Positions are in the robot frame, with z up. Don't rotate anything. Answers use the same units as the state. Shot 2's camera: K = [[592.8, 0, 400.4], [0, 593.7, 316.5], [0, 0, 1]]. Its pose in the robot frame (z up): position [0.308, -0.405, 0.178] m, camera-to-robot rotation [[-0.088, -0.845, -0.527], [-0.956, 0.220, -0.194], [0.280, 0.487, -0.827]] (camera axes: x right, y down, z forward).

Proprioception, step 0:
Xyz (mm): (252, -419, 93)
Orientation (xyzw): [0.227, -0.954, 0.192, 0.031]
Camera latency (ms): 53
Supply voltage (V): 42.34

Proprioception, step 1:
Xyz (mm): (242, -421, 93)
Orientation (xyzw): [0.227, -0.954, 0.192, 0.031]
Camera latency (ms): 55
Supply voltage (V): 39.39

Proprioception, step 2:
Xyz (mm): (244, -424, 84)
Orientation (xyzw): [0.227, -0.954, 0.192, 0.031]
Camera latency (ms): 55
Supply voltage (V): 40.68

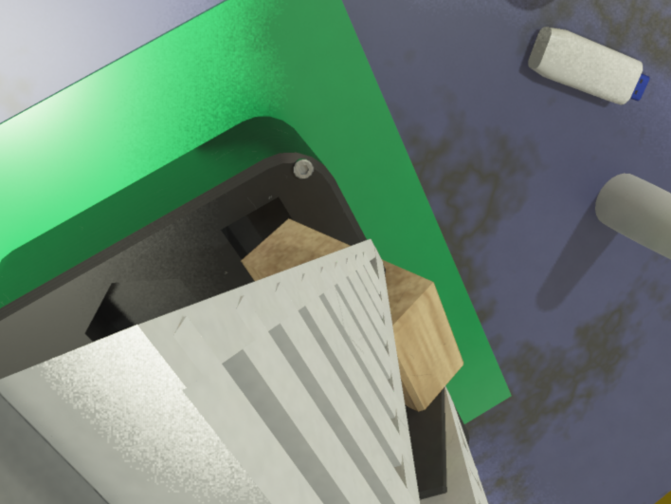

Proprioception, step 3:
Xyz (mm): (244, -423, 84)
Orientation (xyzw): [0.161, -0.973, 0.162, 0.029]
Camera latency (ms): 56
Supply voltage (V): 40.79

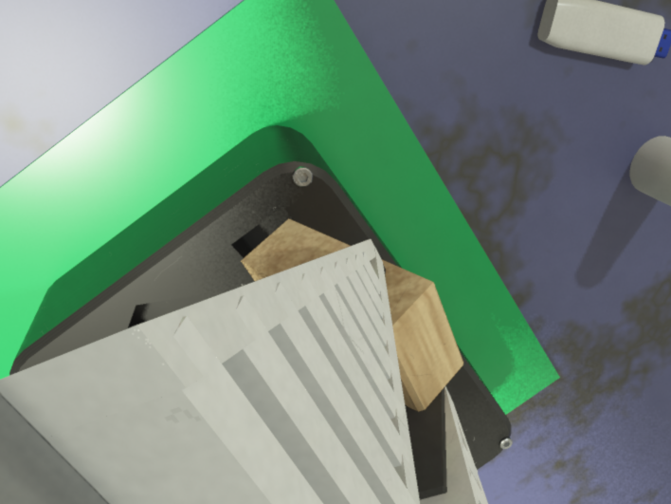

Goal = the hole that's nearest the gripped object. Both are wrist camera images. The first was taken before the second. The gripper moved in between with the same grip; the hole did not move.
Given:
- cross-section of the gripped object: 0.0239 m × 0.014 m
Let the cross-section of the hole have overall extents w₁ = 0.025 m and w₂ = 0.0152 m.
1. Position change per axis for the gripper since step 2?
(0, 1, 0)

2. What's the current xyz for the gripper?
(244, -423, 84)
